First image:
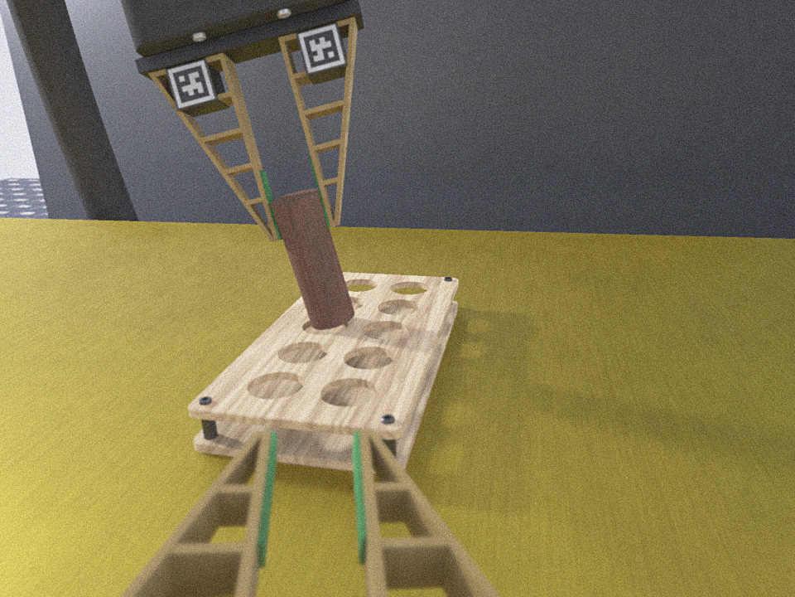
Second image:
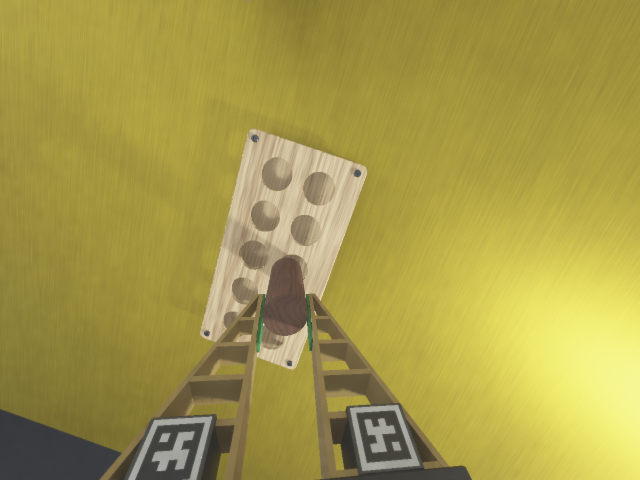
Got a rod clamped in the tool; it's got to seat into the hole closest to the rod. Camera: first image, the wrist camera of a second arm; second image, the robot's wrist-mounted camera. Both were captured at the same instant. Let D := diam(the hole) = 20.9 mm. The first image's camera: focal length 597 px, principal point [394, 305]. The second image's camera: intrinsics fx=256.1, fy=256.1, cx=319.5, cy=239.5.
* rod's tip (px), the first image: [333, 319]
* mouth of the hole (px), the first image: [325, 325]
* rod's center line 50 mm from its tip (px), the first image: [300, 215]
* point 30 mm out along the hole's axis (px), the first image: [320, 262]
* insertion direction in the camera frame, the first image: [0.02, 0.93, 0.36]
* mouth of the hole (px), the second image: [292, 269]
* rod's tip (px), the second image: [286, 272]
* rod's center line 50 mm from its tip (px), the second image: [285, 307]
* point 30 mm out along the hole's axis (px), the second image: [281, 286]
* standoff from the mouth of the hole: 2.4 mm
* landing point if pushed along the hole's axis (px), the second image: [287, 270]
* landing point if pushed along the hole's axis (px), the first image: [333, 323]

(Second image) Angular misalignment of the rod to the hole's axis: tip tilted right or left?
left

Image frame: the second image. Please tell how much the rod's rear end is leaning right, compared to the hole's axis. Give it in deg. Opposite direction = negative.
+13

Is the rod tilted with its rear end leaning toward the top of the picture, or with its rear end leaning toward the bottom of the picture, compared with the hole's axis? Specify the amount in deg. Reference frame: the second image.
up, 1 degree

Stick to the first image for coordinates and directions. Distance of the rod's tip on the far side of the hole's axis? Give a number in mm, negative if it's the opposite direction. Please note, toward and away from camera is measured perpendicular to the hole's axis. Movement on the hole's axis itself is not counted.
+1.4
